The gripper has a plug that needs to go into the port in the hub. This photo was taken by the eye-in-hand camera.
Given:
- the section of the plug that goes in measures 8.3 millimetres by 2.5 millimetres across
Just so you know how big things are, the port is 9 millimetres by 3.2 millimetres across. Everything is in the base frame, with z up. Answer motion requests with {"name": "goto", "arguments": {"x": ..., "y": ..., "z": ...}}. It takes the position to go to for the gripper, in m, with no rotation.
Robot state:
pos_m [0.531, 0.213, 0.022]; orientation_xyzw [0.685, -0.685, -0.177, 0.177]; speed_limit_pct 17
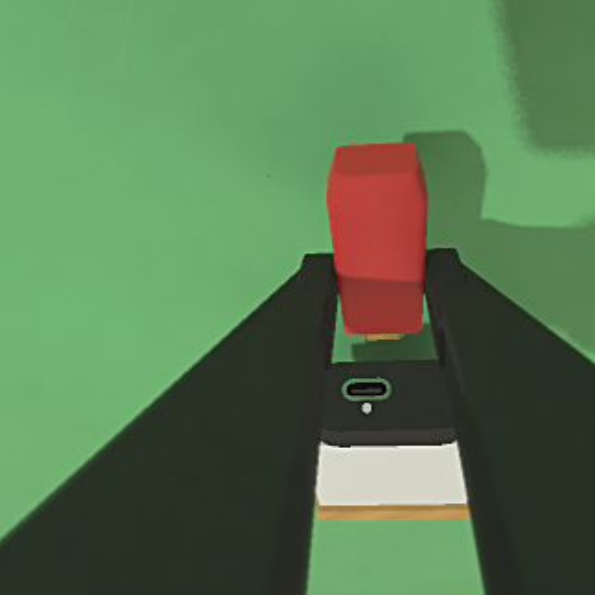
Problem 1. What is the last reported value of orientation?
[0.685, -0.685, -0.177, 0.177]

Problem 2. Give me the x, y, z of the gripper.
[0.531, 0.213, 0.022]
